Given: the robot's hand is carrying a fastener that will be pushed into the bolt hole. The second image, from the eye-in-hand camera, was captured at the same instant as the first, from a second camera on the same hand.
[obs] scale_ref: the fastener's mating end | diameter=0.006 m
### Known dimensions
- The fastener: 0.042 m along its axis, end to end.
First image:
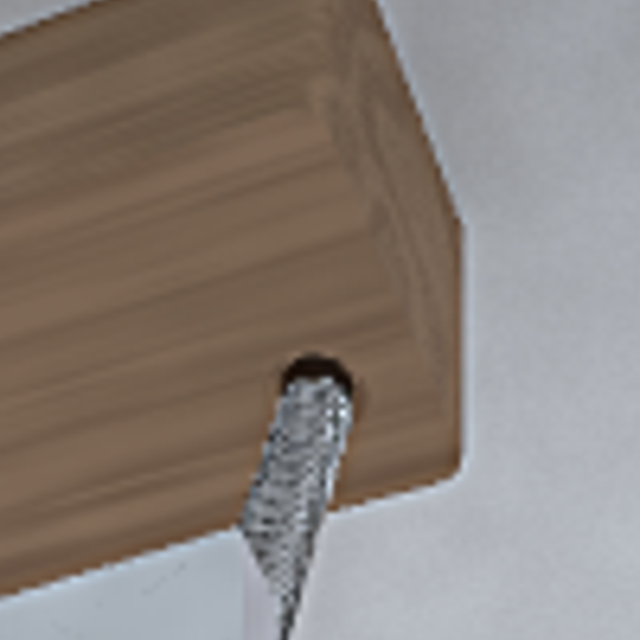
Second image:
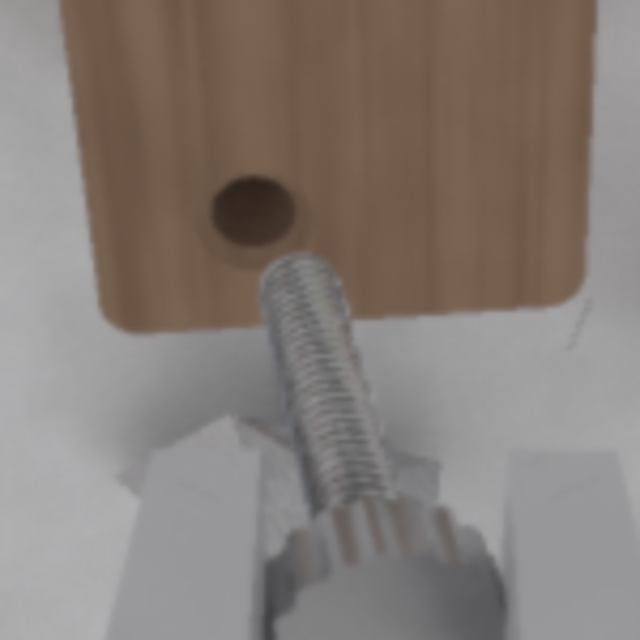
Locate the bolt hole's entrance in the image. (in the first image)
(314, 395)
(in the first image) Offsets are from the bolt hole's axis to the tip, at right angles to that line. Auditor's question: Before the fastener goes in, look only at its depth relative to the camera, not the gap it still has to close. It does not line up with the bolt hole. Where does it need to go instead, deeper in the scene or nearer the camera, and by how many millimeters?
Deeper in the scene, 3.4 mm
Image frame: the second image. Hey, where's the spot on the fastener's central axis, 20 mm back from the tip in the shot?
(337, 440)
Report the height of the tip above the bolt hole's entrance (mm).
6.1
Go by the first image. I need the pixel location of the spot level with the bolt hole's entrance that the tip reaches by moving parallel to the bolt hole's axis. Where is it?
(322, 362)
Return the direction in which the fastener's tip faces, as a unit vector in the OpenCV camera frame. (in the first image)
[0.22, -0.64, 0.74]
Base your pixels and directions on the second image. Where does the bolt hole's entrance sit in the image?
(253, 221)
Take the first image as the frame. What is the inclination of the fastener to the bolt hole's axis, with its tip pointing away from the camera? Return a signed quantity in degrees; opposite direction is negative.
2.1
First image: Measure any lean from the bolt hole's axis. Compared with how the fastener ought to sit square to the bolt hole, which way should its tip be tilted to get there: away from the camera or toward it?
Toward it
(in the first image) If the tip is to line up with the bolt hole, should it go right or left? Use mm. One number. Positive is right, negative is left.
-0.3
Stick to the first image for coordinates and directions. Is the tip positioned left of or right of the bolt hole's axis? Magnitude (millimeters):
0.3 mm right
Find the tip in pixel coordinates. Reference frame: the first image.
(317, 407)
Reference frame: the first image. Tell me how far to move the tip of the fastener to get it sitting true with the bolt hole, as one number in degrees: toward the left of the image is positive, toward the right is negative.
6.7°
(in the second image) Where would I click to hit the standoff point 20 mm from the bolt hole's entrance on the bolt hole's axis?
(263, 389)
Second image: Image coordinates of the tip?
(298, 286)
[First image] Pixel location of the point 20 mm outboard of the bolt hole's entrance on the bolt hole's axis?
(298, 552)
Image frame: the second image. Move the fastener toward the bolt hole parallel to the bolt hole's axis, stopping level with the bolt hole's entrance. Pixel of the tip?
(294, 238)
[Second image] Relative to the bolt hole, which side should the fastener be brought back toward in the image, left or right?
Left
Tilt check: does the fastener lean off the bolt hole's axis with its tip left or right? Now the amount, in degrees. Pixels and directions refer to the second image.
4.8 degrees left
